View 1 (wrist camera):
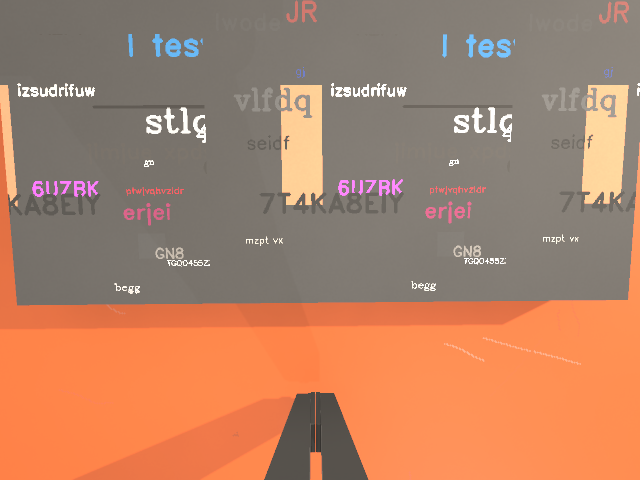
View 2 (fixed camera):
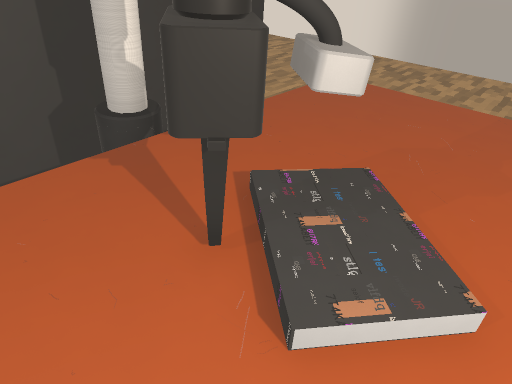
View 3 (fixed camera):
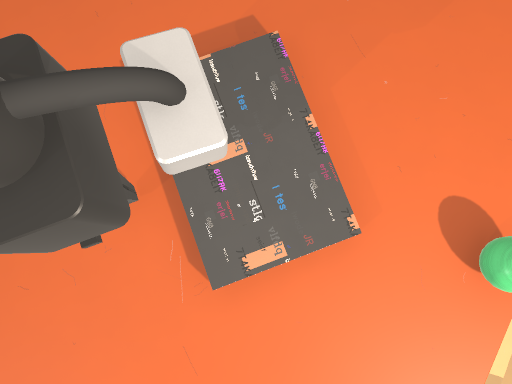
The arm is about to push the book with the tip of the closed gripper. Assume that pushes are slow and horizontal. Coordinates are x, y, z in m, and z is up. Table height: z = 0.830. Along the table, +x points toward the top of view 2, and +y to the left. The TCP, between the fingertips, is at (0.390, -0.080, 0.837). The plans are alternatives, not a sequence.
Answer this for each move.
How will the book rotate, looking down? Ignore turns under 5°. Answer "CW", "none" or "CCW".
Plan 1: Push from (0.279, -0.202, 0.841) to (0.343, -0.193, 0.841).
none
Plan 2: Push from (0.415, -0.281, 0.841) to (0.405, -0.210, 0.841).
none
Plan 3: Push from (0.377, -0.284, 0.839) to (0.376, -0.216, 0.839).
CW
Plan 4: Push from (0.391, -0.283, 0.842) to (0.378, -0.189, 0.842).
CW
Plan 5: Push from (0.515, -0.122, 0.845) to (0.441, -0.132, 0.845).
CCW
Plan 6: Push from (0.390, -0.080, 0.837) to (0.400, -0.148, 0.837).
none
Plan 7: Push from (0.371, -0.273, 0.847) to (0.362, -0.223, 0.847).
CW
